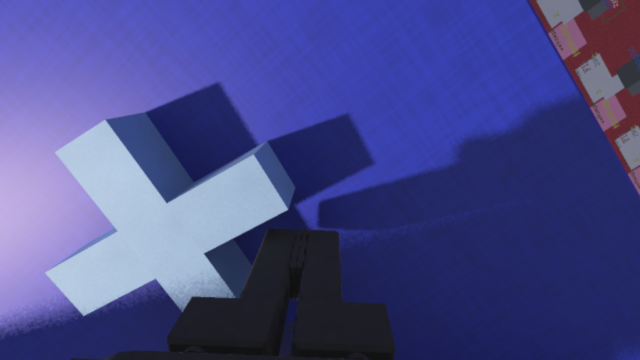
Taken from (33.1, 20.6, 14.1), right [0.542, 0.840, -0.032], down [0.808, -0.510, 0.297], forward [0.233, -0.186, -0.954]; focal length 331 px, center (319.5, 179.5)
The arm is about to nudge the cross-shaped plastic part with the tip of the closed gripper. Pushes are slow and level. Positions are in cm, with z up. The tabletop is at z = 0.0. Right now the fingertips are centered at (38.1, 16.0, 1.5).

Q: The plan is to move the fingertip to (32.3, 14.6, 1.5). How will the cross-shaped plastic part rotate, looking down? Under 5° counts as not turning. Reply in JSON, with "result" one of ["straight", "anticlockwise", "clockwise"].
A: {"result": "anticlockwise"}

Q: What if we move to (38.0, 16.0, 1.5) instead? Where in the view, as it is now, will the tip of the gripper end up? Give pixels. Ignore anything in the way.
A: (301, 240)

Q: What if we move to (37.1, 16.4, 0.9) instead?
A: (298, 214)

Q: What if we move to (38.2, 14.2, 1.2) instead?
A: (269, 261)

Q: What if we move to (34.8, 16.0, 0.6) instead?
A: (261, 173)

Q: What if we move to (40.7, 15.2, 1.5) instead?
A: (319, 295)
